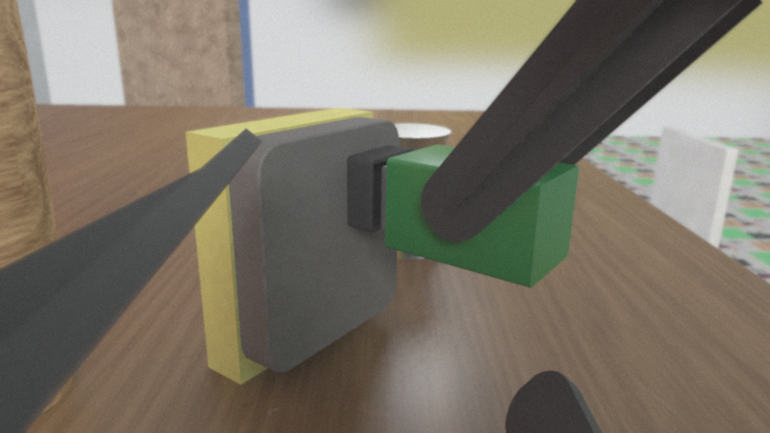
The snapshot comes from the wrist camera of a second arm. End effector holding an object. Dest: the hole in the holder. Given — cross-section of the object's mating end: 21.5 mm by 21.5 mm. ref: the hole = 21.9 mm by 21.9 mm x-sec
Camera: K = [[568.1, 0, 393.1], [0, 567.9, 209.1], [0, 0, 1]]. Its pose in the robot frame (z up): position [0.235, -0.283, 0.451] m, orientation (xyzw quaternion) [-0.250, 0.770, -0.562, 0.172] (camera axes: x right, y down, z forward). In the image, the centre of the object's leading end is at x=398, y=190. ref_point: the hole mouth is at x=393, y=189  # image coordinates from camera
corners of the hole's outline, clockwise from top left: x=374, y=164, x=411, y=153, x=409, y=211, x=374, y=227
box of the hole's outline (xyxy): [374, 153, 411, 227]
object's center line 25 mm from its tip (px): x=462, y=204
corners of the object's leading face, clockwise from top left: x=381, y=167, x=415, y=157, x=413, y=212, x=380, y=226
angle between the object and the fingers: 51°
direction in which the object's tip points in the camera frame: [-0.82, -0.19, 0.55]
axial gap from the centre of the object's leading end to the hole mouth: 2.3 mm
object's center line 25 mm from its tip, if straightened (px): x=462, y=204
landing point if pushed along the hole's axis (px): x=393, y=189
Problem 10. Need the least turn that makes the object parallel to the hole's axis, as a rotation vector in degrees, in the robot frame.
[0, 0, 0]
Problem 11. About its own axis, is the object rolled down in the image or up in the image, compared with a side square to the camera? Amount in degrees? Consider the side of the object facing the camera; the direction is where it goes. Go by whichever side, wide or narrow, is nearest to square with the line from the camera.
19° down
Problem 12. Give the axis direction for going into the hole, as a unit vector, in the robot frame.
[1.00, 0.00, 0.00]
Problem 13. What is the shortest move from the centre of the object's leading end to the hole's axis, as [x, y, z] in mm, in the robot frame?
[0.0, 0.2, 0.1]
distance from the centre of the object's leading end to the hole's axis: 0.2 mm
